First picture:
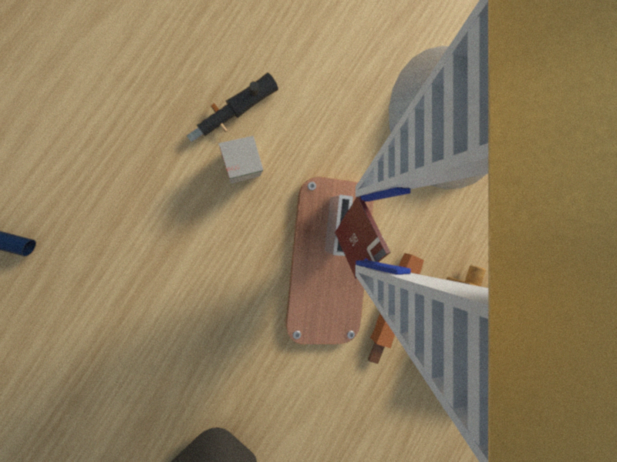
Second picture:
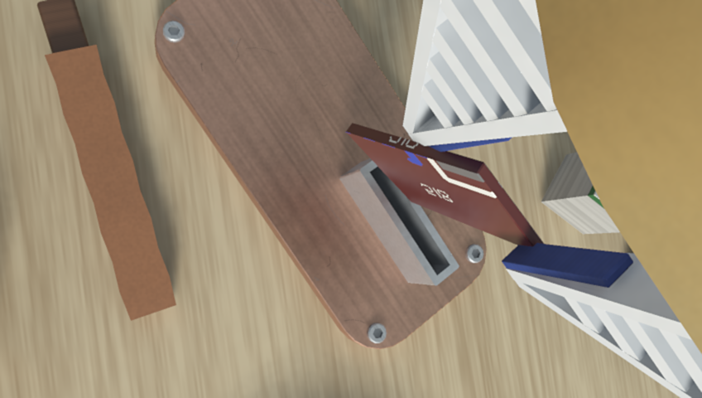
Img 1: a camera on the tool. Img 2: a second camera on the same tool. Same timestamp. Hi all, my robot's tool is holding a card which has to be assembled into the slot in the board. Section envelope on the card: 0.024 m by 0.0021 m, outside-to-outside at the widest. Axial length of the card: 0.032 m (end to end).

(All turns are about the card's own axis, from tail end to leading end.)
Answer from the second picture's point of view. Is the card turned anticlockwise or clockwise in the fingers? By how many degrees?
16.1° anticlockwise
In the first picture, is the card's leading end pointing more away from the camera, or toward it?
away
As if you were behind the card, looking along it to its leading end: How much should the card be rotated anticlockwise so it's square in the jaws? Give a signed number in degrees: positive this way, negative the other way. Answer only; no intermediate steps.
-16.1
